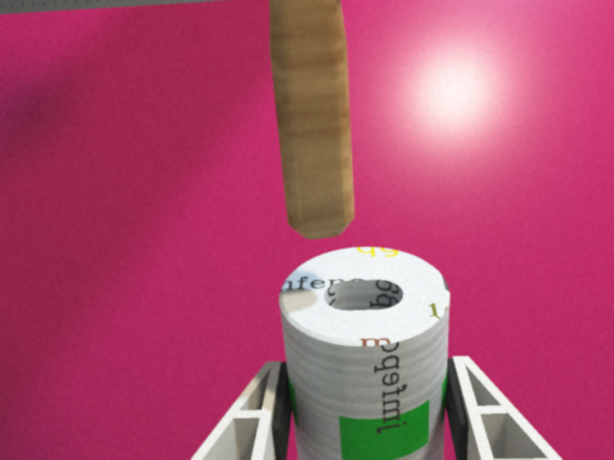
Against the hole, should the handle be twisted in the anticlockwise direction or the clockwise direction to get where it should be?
clockwise
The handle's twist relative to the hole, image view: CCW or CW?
CCW
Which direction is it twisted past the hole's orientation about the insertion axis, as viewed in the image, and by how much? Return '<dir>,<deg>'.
counterclockwise,11
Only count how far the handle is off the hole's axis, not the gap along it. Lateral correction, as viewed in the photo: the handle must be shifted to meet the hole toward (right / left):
Right
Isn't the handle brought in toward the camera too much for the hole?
No
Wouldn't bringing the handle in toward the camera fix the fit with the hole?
Yes
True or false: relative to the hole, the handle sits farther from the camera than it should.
True
